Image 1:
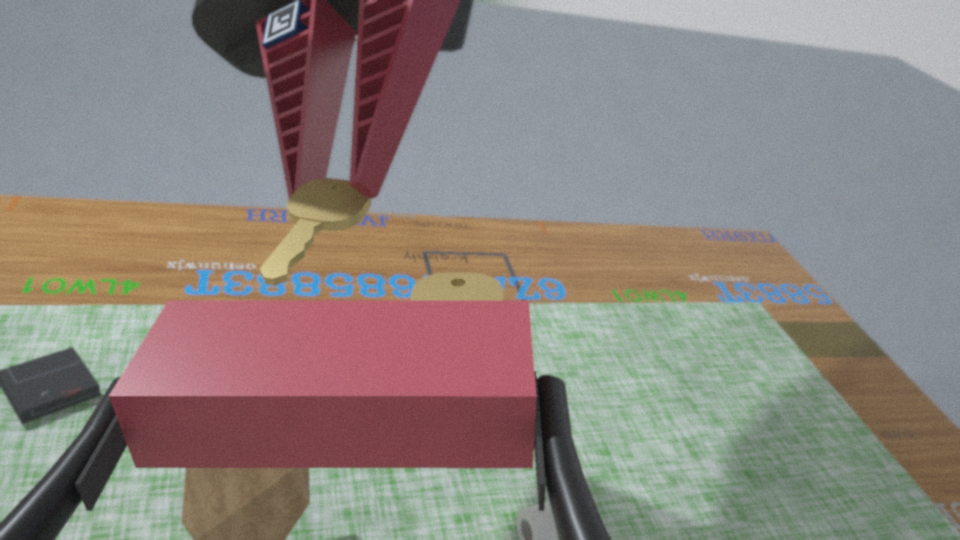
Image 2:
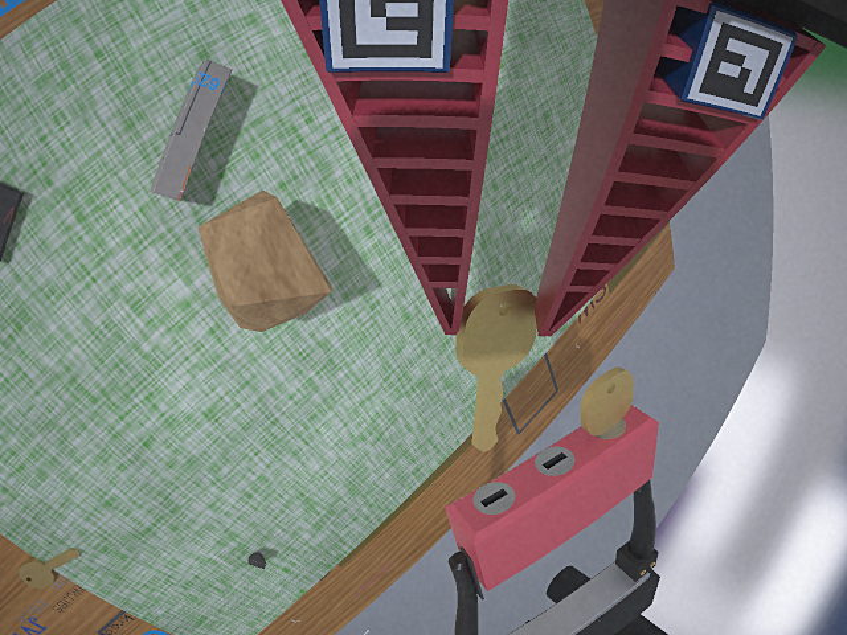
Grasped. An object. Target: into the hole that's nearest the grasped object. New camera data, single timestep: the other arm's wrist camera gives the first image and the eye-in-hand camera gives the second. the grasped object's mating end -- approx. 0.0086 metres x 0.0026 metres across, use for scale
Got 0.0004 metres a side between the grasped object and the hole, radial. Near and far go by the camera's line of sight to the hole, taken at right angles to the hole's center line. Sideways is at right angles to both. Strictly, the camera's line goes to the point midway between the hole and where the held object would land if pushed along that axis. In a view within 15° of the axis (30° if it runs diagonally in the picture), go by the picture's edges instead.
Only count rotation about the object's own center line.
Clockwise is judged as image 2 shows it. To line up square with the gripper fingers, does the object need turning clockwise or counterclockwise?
Clockwise
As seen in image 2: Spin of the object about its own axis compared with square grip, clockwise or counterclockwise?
Counterclockwise
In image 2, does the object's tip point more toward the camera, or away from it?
Away
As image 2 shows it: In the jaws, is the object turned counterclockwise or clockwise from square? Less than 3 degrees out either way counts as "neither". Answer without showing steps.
Counterclockwise
